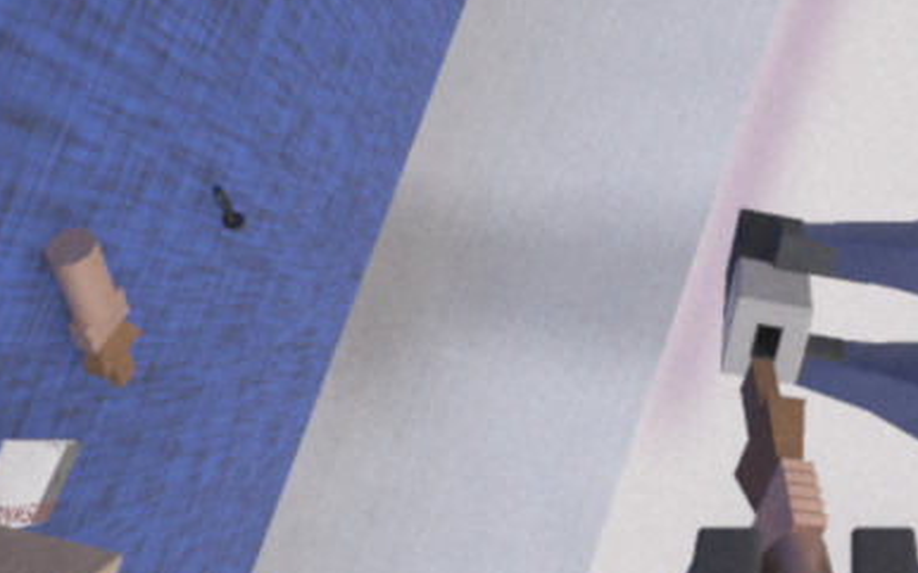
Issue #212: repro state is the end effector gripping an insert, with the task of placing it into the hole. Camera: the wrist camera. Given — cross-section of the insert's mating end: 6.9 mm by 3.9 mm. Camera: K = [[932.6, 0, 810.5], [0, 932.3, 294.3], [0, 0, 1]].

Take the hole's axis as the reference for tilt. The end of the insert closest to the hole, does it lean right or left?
It leans left.
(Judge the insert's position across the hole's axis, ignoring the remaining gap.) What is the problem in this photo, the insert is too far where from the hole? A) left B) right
A
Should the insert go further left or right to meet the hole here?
right
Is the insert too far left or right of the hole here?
left
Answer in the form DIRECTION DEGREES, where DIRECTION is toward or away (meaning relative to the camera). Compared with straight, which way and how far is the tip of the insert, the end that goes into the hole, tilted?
toward 5
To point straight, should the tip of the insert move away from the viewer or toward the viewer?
away
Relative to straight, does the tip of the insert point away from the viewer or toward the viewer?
toward
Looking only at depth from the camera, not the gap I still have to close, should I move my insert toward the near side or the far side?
Toward the far side.
